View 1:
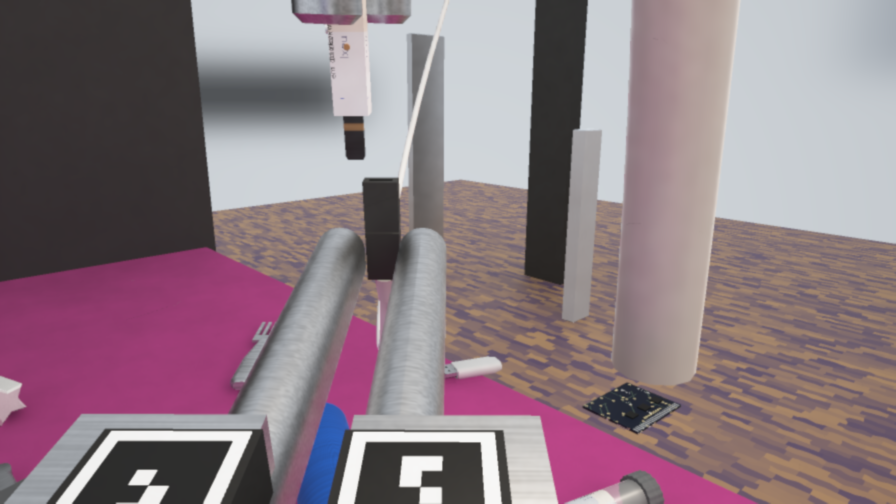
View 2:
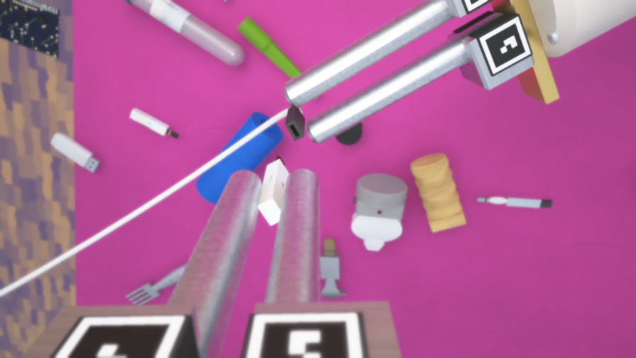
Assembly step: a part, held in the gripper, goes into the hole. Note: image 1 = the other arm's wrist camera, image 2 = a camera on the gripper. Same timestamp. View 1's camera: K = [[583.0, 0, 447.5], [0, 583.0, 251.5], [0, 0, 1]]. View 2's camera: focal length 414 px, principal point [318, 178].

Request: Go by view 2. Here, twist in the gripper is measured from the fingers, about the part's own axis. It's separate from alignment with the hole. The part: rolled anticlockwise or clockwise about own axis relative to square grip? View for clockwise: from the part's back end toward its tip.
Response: Anticlockwise
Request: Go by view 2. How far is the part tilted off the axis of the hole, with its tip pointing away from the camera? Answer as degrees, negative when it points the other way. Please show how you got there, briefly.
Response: Tip at [280, 159]
30 mm back along its center line: [274, 193]
If it were straight, that would be at [274, 193]
The difference has a component of 0.0 px nearer to the camera
At about 2.68 px/mm, that's 0.0 / 2.68 = 0.0 mm
Its back end leans asin(0.0 / 30) = 0° that way
Final answer: 0
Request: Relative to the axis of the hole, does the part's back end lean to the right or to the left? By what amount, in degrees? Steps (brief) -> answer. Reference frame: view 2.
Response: Tip at [280, 159]
30 mm back along its center line: [274, 193]
If it were straight, that would be at [274, 193]
The difference has a component of 0.0 px to the left
At about 3.02 px/mm, that's 0.0 / 3.02 = 0.0 mm
Its back end leans asin(0.0 / 30) = 0° that way
Final answer: 0°
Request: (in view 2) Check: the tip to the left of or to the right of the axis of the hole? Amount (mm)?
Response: Left, 3.5 mm
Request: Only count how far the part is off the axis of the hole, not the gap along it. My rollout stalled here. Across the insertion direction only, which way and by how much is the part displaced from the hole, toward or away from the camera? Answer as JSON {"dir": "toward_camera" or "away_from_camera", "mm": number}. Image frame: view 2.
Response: {"dir": "away_from_camera", "mm": 12.2}
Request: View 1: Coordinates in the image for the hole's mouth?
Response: [380, 180]
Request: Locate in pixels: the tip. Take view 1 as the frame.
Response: [355, 159]
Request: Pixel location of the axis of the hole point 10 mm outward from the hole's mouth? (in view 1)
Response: [378, 135]
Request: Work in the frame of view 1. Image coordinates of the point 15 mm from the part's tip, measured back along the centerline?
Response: [352, 95]
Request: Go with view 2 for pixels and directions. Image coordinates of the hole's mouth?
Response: [294, 130]
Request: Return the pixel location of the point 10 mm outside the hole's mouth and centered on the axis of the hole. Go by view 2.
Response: [293, 139]
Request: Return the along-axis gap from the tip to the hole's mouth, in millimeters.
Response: 2.1 mm
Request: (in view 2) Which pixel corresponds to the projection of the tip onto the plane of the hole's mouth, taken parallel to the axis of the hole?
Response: [281, 157]
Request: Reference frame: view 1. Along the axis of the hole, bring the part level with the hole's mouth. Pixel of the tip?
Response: [356, 167]
